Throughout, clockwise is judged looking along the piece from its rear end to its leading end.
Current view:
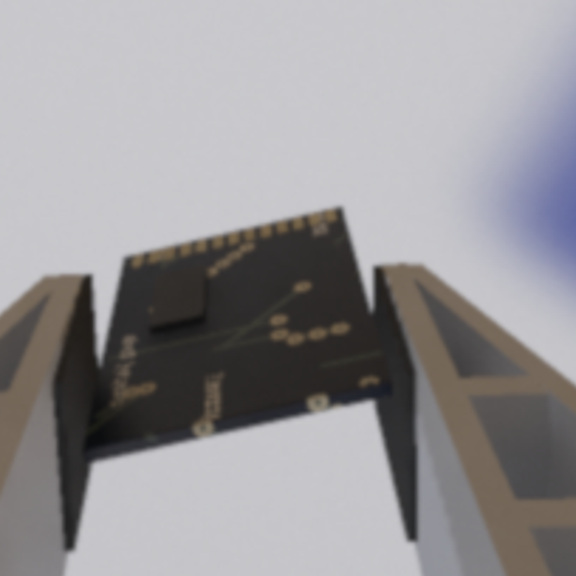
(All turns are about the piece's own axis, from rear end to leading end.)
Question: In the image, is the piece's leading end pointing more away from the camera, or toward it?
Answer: away
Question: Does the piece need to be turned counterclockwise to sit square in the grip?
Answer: no
